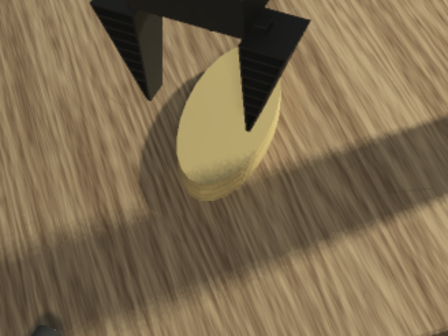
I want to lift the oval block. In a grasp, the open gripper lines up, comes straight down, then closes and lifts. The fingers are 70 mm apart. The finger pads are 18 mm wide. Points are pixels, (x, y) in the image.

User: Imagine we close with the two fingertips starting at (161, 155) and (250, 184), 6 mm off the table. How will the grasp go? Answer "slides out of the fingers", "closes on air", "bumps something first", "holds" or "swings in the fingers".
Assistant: holds
